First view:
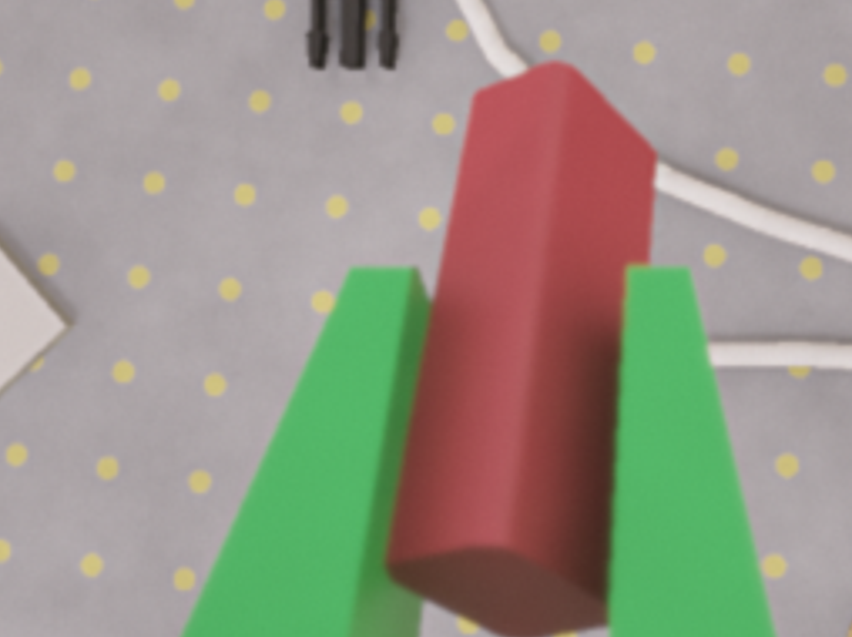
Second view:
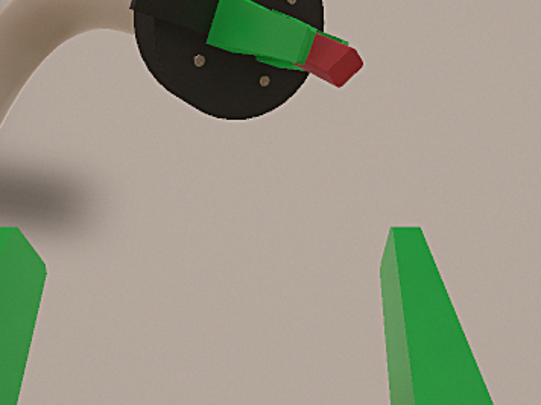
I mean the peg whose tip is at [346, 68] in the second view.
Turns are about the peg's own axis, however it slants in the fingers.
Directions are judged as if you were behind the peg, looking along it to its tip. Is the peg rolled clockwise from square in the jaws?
No

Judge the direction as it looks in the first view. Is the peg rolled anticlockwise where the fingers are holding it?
Yes

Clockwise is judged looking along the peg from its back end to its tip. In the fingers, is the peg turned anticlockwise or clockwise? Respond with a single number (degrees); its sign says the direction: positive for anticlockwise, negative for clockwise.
+31

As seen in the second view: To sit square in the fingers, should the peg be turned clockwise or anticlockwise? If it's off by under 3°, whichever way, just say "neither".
Anticlockwise
